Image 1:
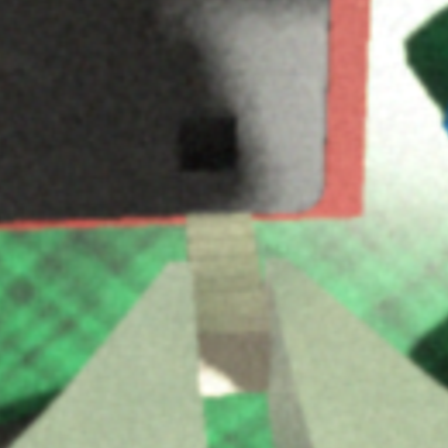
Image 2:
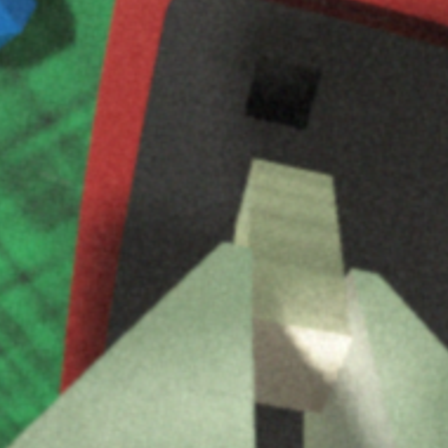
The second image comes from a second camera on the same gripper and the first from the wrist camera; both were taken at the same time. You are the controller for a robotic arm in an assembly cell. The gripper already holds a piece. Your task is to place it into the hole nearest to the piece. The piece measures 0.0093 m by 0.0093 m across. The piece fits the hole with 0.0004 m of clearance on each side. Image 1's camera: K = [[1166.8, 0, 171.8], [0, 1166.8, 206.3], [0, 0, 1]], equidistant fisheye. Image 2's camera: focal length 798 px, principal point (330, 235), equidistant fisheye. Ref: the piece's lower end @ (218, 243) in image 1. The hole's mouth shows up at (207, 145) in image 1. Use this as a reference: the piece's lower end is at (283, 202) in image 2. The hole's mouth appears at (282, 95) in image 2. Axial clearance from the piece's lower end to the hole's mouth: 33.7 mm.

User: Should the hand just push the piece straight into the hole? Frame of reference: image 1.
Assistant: Yes. It's lined up and straight, so slide it straight in.
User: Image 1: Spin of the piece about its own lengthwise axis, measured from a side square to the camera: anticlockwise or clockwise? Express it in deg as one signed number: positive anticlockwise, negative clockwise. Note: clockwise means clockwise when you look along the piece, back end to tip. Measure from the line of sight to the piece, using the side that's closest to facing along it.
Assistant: -5
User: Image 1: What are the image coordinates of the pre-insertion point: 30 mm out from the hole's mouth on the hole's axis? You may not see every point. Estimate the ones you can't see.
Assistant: (217, 232)
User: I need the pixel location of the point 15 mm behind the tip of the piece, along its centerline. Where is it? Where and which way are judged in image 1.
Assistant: (225, 299)
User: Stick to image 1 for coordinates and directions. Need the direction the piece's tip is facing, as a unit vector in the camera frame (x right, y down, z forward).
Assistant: [-0.02, -0.47, 0.88]
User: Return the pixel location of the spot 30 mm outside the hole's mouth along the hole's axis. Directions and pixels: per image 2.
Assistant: (283, 185)
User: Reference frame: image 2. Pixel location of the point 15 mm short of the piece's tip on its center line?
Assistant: (283, 273)
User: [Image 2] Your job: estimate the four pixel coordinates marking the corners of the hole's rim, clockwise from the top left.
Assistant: (258, 57), (322, 73), (305, 130), (243, 116)
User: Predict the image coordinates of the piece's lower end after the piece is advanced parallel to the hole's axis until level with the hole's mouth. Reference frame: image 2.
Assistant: (282, 96)
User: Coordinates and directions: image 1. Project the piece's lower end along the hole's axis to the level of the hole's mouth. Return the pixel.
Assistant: (207, 144)
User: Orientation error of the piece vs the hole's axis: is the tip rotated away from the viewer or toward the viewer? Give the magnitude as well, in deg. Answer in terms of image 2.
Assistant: 0°
